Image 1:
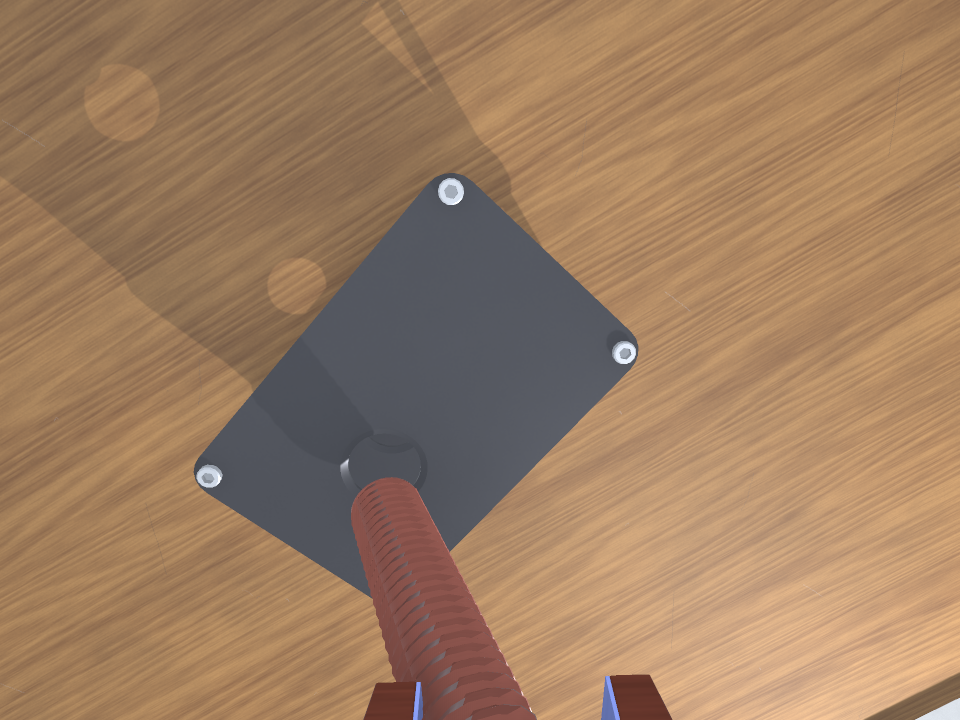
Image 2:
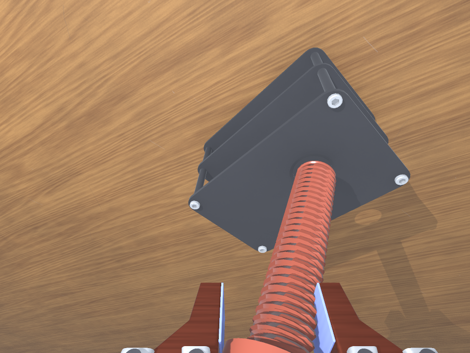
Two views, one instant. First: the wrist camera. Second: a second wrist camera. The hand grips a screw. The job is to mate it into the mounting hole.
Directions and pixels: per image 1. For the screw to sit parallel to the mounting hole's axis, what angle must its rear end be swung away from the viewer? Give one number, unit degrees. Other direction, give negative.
4
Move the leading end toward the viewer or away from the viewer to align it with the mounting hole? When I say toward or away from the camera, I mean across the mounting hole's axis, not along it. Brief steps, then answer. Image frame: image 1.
Image 1: leading end at [385, 508], mounting hole at [384, 468]
Image 2: leading end at [316, 175], mounting hole at [312, 172]
Let g be the gap along the axis, d the offset away from image 1's camera, and s the offset to the right in image 1
s ≈ 2.0 mm
In image 1 it looks 10.6 mm out along the axis: 0.48 g + 0.88 d - 0.01 s = 10.6
In image 2 it looks 2.0 mm out along the axis: 0.66 g - 0.64 d - 0.39 s = 2.0
Solving: g = 10.4 mm, d = 6.4 mm
Final answer: toward
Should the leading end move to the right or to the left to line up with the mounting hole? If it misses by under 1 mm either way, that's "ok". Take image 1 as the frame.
left
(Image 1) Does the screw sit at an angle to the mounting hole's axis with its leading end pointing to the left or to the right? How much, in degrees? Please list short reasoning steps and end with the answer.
Leading end at [385, 508]
50 mm back along its center line: [437, 639]
If it were straight, that would be at [366, 654]
The difference has a component of 69.2 px to the right
At about 5.21 px/mm, that's 69.2 / 5.21 = 13.3 mm
Its rear end leans asin(13.3 / 50) = 15° that way, so its leading end points to the left
Final answer: left, 15°
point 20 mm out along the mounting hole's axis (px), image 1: [378, 506]
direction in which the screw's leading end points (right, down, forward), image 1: [-0.35, -0.27, 0.89]
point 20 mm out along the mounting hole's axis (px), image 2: [317, 198]
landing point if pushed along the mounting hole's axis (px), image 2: [313, 162]
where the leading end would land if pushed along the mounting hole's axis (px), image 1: [388, 488]
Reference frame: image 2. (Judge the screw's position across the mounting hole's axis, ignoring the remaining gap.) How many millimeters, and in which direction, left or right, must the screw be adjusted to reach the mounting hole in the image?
1.6 mm, left
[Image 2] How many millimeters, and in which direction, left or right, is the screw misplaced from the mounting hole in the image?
1.6 mm, right
